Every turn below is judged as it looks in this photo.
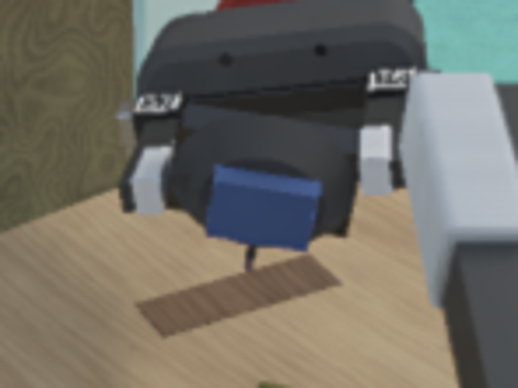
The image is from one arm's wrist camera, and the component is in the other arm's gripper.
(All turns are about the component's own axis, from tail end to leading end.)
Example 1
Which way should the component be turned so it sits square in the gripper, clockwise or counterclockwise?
Counterclockwise
